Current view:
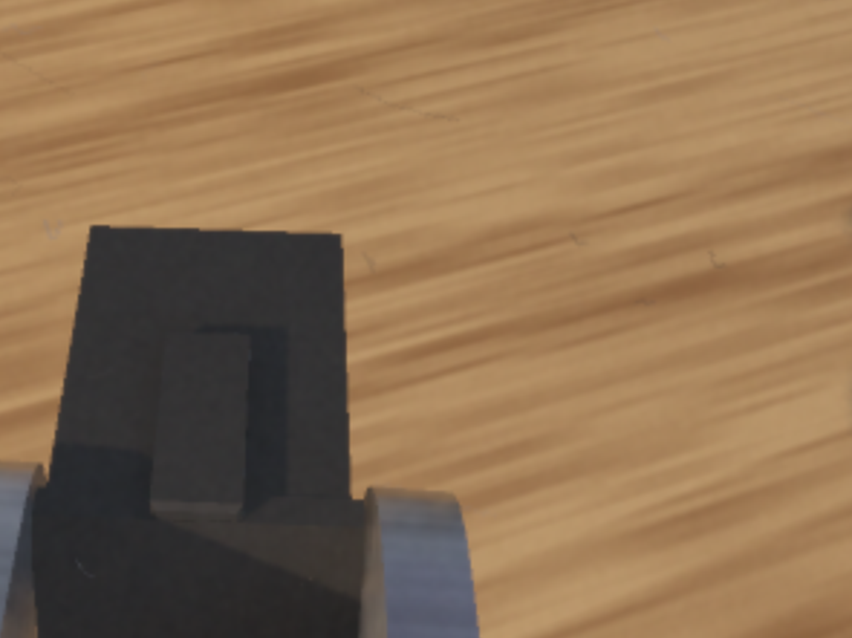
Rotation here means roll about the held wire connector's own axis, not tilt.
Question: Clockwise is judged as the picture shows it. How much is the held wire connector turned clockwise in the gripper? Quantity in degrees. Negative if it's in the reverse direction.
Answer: -3
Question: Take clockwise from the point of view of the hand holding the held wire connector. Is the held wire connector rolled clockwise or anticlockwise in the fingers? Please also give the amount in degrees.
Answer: Anticlockwise, 3 deg
